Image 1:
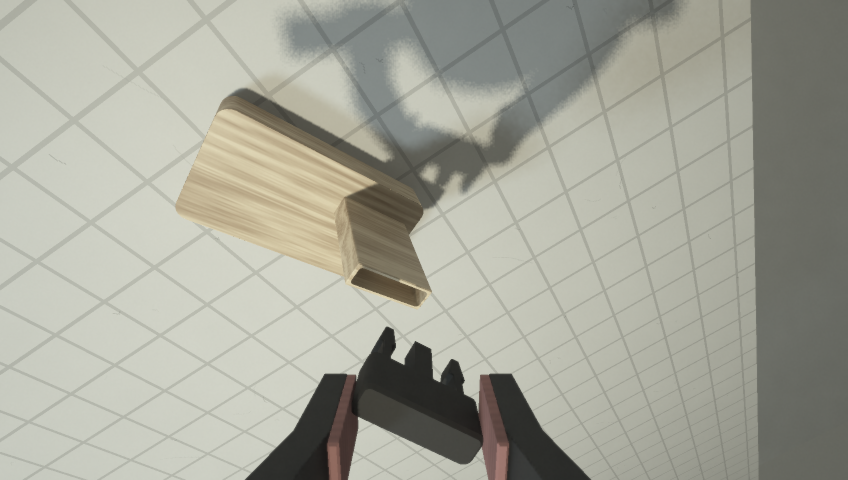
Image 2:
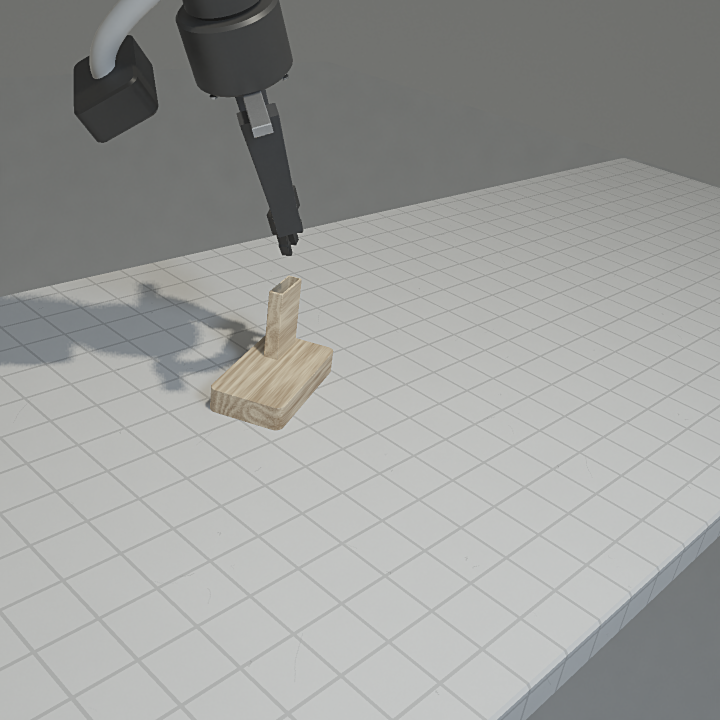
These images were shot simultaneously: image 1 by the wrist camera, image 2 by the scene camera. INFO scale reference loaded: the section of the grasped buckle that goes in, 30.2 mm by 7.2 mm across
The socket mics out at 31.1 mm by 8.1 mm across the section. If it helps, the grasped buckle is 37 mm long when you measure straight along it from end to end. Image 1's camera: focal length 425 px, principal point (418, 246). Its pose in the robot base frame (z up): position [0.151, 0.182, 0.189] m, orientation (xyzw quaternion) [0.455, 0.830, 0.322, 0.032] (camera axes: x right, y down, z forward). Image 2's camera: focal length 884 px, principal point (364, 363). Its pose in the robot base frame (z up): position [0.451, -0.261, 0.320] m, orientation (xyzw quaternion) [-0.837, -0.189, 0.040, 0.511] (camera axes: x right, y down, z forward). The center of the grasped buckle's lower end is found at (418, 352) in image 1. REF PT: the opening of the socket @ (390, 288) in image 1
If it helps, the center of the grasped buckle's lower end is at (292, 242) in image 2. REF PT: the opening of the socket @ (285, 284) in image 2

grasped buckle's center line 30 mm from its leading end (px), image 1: (418, 410)
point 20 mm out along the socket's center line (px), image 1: (401, 326)
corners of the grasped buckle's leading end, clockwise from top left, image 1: (386, 325), (459, 362), (448, 379), (376, 343)
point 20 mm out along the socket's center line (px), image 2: (288, 258)
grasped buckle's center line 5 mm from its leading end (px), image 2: (291, 237)
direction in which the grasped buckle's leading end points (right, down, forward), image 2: [0.16, 0.67, 0.72]
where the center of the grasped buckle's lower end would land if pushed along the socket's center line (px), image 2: (289, 282)
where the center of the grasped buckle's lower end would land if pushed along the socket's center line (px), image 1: (399, 293)
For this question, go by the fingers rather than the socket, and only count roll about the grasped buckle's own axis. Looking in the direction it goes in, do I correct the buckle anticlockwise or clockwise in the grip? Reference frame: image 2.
anticlockwise
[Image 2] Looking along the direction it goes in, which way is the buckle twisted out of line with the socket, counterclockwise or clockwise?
It's twisted 4° counterclockwise out of line.
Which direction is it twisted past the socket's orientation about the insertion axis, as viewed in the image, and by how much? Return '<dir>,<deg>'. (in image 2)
counterclockwise,4
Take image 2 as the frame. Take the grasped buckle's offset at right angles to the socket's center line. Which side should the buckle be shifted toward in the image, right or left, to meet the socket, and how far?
Left, 2.2 mm
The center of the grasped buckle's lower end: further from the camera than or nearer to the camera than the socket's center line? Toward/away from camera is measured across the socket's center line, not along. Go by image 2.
further
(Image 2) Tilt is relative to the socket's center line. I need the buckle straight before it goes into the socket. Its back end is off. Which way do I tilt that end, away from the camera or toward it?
Away from the camera.
